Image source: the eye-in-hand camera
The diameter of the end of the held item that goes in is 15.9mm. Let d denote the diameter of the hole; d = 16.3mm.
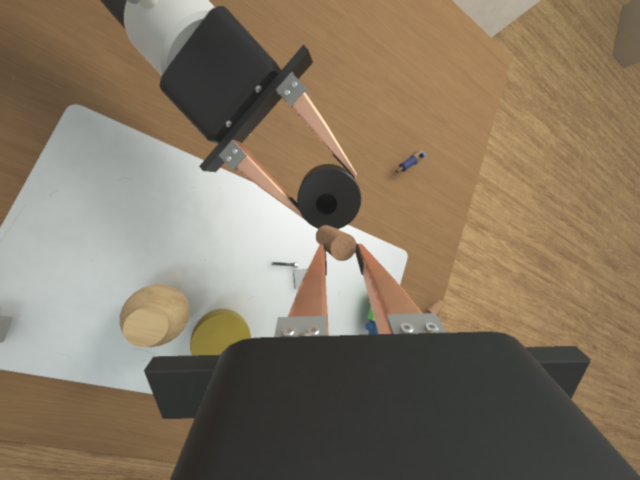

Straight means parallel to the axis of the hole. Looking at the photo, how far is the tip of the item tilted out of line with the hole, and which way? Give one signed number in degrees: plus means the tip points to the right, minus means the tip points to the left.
-21°
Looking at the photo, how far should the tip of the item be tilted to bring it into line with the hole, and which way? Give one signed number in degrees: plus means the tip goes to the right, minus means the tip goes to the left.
21°
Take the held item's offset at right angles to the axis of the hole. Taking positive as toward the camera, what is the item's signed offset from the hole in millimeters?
-15 mm
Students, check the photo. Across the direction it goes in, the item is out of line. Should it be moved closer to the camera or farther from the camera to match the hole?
Closer
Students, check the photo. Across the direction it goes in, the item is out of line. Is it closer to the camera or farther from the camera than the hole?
Farther
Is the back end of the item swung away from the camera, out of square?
No
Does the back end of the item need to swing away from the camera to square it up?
Yes
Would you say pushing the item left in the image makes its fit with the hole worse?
Yes
